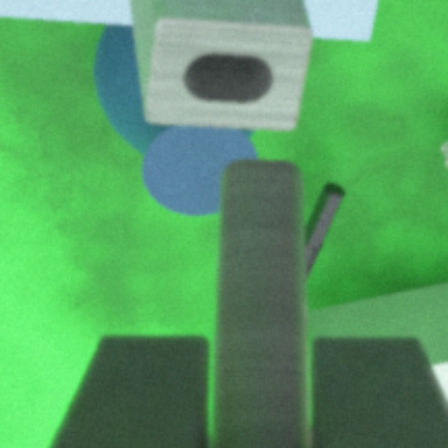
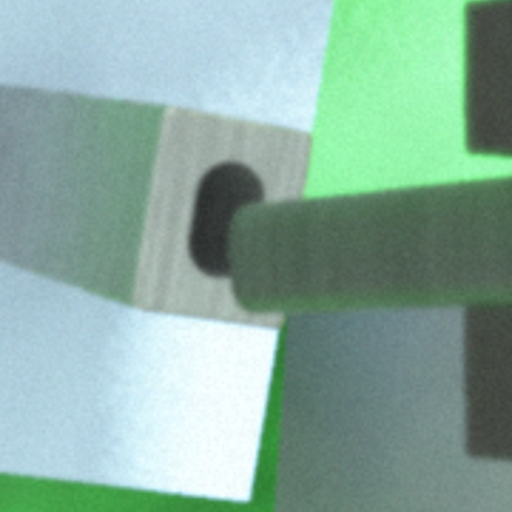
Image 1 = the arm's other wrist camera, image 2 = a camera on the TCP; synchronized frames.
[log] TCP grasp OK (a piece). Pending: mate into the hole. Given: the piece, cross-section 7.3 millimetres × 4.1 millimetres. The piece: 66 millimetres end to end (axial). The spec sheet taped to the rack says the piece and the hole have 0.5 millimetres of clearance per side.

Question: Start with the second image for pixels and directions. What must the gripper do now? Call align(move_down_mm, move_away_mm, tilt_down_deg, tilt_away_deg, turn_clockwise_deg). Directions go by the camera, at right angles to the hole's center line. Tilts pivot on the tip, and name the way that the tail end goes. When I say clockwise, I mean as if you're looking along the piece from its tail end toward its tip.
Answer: align(-2.0, 1.9, 8, -4, 8)
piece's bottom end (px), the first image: (261, 179)
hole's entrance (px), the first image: (228, 78)
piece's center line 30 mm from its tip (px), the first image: (260, 383)
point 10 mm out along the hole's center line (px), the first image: (240, 141)
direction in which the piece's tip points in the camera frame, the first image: [-0.01, -0.63, 0.77]
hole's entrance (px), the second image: (226, 220)
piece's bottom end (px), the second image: (258, 258)
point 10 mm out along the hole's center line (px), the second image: (277, 232)
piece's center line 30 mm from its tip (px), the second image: (493, 241)
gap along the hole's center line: 13 mm
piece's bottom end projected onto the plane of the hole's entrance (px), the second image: (194, 242)
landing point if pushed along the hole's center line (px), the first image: (245, 98)

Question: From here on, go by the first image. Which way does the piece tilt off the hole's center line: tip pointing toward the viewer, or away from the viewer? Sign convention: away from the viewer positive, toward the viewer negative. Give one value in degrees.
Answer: +6.4

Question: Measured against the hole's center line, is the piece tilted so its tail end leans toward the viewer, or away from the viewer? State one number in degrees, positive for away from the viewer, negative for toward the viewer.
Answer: -6.4

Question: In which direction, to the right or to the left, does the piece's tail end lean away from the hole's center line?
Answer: left

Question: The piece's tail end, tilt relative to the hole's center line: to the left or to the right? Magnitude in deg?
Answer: left, 6.1 degrees
